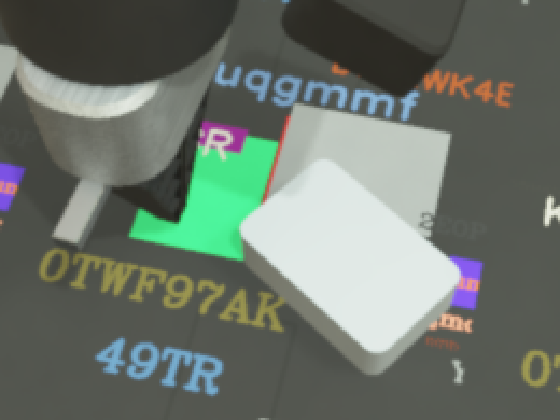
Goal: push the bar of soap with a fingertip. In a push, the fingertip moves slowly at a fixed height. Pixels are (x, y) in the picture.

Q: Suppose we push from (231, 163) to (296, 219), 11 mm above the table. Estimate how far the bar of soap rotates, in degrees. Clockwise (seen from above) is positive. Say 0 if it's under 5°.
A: 0
